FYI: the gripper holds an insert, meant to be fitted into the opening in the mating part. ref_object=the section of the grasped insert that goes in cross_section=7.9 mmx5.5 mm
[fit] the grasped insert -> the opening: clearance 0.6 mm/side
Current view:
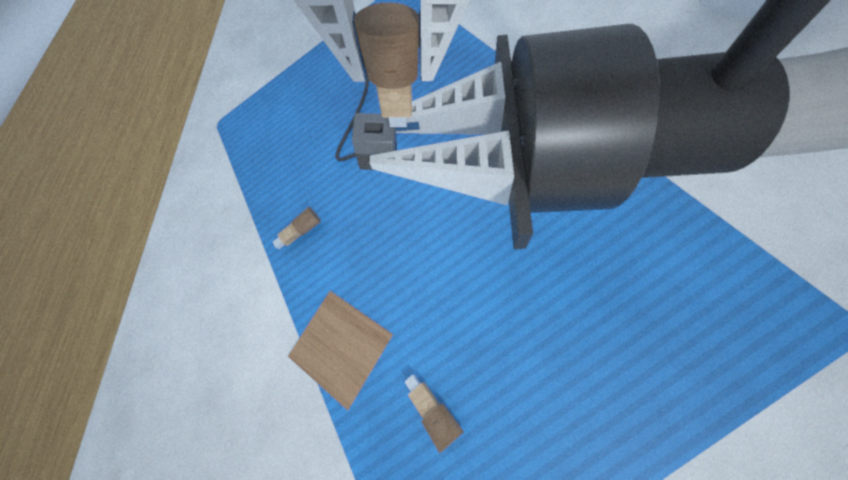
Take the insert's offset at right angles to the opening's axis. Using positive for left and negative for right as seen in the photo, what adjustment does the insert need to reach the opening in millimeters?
+12 mm

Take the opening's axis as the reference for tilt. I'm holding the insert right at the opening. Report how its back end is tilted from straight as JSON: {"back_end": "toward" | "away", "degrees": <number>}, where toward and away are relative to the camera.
{"back_end": "toward", "degrees": 2}

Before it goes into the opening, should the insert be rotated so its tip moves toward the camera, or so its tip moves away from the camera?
It should be rotated so its tip moves toward the camera.

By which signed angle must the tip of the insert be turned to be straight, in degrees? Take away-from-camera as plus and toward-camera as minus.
-2°

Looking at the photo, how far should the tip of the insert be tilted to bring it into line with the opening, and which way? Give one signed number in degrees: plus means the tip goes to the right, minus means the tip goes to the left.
-3°

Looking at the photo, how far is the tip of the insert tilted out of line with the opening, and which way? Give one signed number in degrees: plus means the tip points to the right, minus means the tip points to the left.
3°

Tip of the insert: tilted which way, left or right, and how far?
3° to the right
